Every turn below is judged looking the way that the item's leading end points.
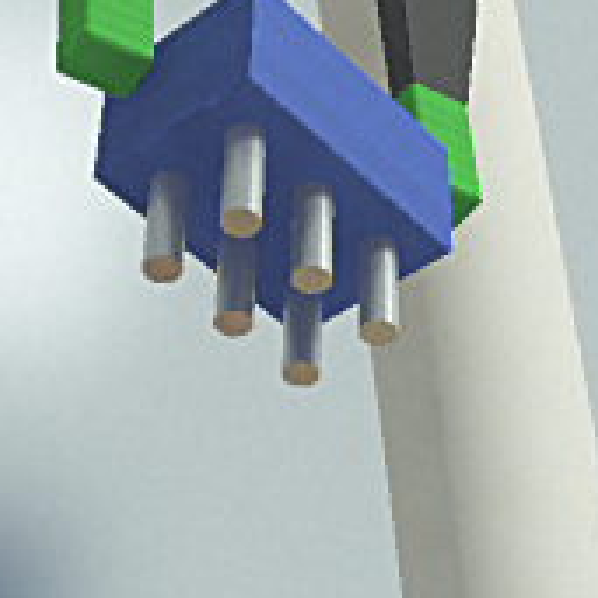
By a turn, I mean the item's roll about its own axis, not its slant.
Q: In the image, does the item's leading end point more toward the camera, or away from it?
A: toward
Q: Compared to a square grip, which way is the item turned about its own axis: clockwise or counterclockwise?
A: counterclockwise
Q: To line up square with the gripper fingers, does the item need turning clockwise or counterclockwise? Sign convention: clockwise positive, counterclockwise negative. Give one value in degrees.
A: 15.6
